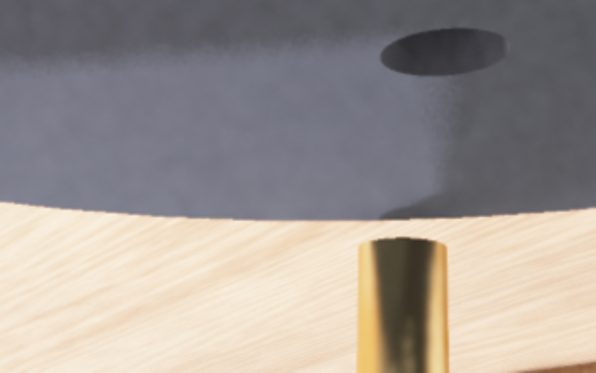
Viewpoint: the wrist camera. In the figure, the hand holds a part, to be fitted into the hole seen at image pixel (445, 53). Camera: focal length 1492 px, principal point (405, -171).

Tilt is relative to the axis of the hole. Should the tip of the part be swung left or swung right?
It should be swung left.
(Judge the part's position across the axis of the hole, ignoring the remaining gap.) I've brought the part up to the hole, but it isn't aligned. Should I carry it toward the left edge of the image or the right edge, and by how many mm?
The right edge, 3.7 mm
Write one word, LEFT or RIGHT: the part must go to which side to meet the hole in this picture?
RIGHT
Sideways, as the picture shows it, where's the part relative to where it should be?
Too far left
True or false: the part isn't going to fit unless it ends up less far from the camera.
True
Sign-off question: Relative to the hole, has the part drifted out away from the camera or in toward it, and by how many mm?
Out away from the camera, 33.7 mm
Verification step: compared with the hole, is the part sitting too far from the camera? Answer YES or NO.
YES
